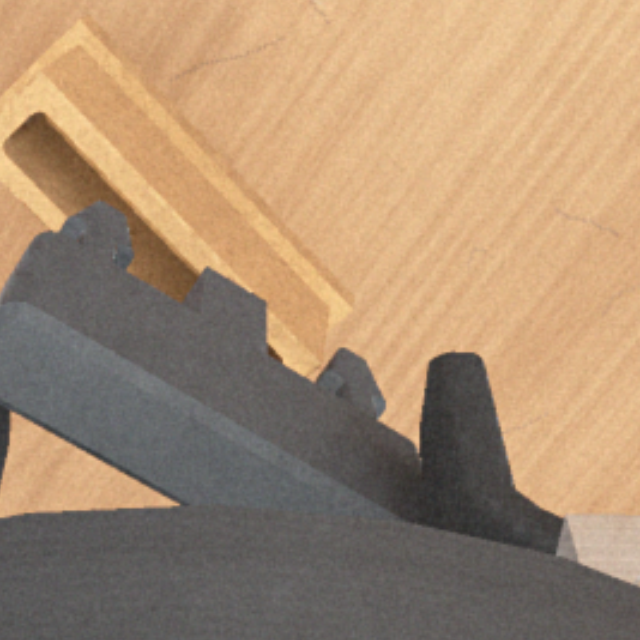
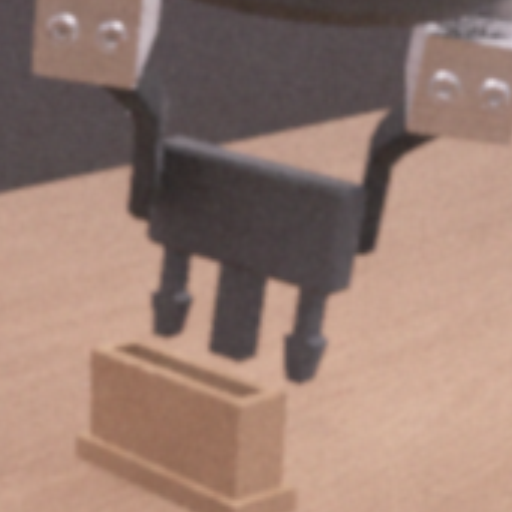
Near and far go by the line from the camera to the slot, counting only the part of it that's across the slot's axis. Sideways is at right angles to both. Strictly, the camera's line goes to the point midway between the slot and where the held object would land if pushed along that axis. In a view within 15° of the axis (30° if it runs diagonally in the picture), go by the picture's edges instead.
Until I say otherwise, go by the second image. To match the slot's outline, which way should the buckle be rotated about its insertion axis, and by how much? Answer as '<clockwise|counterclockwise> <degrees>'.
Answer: clockwise 14
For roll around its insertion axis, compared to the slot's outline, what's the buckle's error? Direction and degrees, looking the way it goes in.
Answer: Counterclockwise 14°
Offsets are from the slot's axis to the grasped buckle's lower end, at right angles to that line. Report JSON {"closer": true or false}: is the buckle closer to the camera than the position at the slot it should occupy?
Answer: {"closer": true}
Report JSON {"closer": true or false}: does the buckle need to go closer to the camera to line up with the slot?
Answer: {"closer": false}
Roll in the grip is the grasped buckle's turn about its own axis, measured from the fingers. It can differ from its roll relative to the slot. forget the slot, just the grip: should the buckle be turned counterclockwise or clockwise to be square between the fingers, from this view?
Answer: counterclockwise
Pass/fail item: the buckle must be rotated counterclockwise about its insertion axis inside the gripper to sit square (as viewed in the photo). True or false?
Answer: True
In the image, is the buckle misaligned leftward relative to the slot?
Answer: No
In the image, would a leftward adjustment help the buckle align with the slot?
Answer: Yes
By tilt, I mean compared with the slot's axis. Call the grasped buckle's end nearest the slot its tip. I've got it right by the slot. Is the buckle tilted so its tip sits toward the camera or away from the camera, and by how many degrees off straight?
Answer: Tip away from the camera, 2°
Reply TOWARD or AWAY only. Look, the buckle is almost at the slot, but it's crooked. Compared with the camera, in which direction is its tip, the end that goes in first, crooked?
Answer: AWAY
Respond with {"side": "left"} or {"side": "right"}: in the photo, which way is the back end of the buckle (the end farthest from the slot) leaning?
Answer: {"side": "right"}
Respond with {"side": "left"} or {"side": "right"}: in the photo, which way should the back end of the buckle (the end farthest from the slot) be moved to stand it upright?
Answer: {"side": "left"}
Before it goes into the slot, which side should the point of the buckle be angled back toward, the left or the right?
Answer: It should be angled back toward the right.
